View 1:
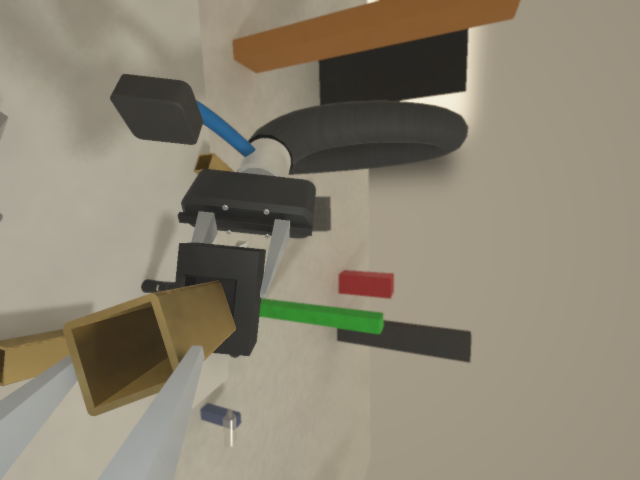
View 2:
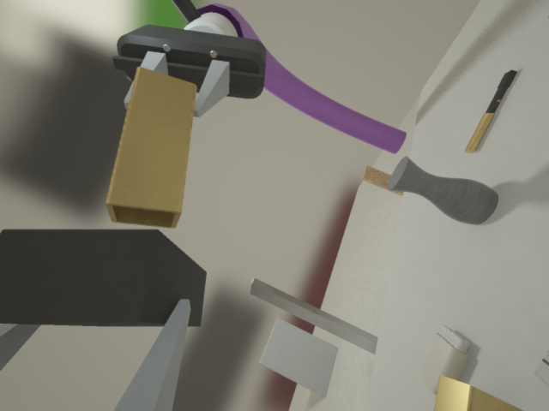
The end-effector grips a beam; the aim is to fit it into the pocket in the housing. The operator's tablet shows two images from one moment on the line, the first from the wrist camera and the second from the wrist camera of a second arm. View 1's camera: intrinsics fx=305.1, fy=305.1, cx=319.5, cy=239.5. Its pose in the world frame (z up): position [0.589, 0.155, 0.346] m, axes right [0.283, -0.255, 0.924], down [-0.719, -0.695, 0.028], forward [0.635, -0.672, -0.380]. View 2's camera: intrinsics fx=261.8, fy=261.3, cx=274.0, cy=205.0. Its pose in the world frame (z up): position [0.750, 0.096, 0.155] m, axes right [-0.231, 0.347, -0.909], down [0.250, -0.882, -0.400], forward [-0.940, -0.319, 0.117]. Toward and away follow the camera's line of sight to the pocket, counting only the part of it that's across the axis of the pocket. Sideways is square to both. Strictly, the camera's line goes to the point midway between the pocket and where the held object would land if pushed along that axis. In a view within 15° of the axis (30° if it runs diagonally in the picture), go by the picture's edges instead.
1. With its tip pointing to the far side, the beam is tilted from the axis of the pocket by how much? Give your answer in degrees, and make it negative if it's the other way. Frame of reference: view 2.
4
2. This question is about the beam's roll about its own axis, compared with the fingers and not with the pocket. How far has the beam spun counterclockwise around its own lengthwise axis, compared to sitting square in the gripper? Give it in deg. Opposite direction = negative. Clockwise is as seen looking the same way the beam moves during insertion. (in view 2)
19
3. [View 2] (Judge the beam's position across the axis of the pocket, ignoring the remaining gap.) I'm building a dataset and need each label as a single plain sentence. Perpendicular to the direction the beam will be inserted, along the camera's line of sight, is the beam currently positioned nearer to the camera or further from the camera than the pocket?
It is positioned further from the camera.
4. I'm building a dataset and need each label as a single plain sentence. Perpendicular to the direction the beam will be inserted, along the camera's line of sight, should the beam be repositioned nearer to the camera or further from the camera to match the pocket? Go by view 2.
It should be repositioned nearer to the camera.
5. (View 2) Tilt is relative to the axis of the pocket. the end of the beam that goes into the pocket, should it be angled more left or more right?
left
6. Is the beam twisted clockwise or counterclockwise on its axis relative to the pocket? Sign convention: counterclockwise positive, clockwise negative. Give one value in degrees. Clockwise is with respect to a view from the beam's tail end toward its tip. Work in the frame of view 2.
25
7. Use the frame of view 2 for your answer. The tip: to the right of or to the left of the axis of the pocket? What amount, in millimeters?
3.0 mm left
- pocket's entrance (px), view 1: (207, 303)
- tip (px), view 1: (202, 314)
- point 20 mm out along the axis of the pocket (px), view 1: (194, 312)
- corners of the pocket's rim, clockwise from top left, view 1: (184, 277), (234, 281), (229, 330), (179, 326)
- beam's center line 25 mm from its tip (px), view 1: (184, 322)
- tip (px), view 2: (145, 217)
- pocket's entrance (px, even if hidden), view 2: (143, 257)
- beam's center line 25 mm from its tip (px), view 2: (153, 170)
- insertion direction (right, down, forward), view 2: [0.00, 0.90, -0.44]
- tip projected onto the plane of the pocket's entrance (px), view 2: (135, 257)
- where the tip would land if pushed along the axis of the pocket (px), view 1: (213, 306)
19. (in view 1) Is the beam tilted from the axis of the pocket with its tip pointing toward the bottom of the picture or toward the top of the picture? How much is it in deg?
5° down
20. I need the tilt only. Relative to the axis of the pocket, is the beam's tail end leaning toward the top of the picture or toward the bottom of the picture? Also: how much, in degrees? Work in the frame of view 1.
5° up
